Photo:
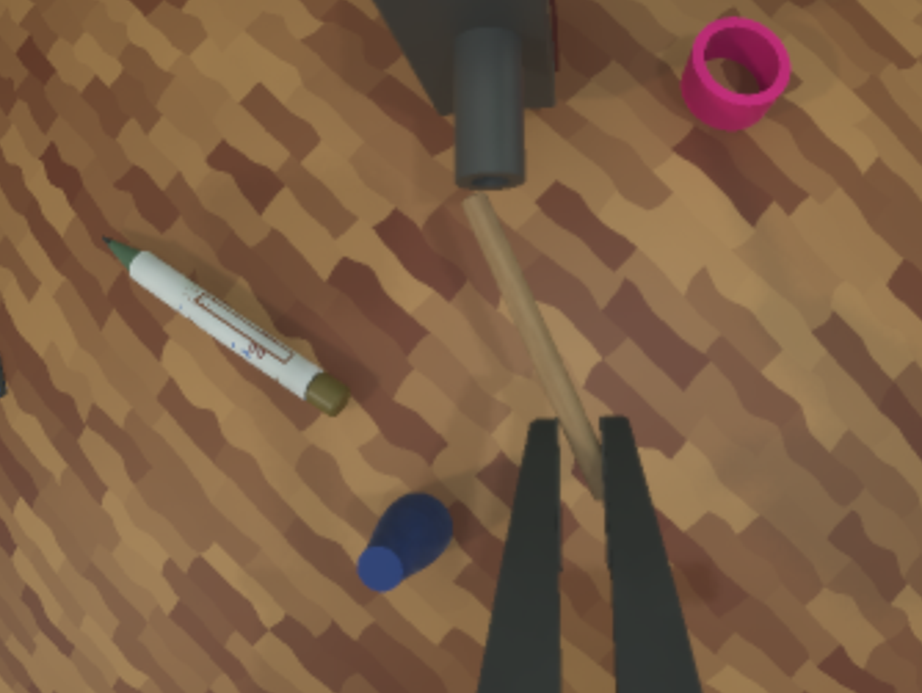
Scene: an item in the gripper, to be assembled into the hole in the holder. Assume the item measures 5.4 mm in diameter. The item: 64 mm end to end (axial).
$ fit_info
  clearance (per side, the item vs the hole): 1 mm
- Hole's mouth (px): (490, 181)
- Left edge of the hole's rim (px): (471, 182)
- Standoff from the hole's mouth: 2.4 mm
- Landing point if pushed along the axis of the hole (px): (473, 186)
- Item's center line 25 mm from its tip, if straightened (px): (477, 324)
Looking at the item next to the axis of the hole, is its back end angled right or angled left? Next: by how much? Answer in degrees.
21.5 degrees right
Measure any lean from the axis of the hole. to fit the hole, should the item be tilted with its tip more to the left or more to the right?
right
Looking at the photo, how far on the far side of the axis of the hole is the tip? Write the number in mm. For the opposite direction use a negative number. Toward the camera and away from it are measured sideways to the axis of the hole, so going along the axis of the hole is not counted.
+2.7
